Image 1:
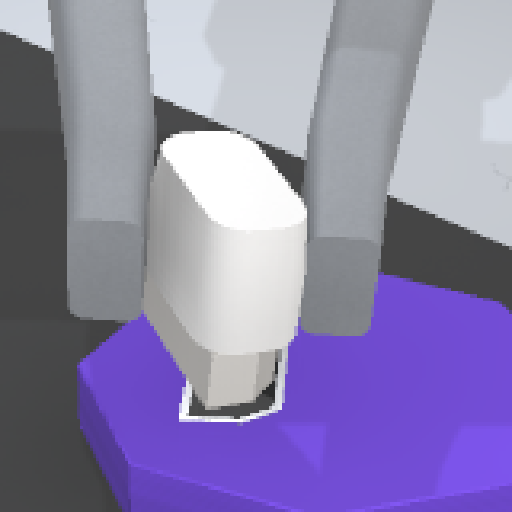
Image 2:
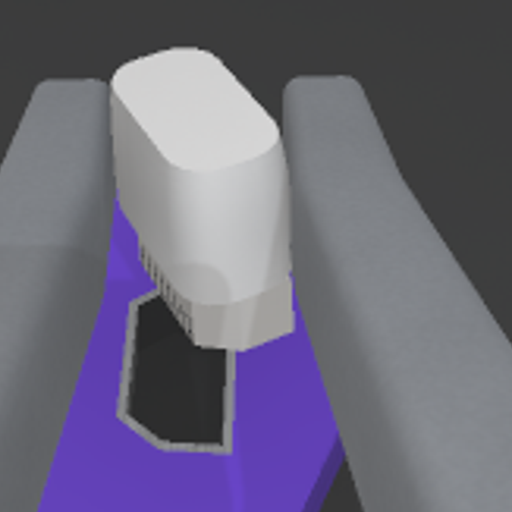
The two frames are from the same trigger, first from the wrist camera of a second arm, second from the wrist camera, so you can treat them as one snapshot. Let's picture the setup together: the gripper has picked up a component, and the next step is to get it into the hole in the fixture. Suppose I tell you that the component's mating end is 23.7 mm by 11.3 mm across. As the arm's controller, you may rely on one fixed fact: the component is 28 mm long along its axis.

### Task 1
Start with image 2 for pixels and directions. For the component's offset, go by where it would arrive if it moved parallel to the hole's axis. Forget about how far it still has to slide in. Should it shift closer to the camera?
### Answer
Yes
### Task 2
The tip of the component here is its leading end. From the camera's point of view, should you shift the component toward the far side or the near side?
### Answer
The near side
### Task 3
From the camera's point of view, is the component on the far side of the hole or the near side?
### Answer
The far side
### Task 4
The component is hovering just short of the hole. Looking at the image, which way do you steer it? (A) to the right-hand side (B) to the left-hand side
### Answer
B
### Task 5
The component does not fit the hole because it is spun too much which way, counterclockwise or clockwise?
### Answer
counterclockwise
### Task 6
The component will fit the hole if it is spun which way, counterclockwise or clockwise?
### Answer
clockwise
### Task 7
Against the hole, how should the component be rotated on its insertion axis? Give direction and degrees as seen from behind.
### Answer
Clockwise 28°
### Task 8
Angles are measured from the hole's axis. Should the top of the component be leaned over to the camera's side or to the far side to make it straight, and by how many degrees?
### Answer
To the camera's side, 5 degrees.
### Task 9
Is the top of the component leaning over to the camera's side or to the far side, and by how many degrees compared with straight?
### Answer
To the far side, 5 degrees.
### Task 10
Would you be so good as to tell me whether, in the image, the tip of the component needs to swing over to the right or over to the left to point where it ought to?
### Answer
It needs to swing 6° over to the left.
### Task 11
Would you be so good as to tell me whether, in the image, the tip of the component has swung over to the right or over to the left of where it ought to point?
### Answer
It has swung 6° over to the right.
